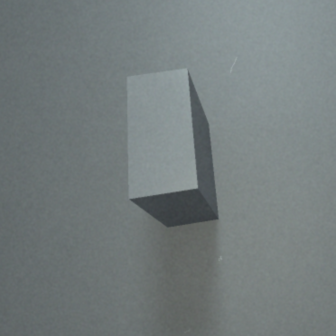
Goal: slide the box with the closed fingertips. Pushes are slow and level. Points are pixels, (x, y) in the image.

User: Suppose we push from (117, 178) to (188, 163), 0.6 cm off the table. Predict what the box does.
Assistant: It slides, and turns clockwise by about 25° (seen from above).
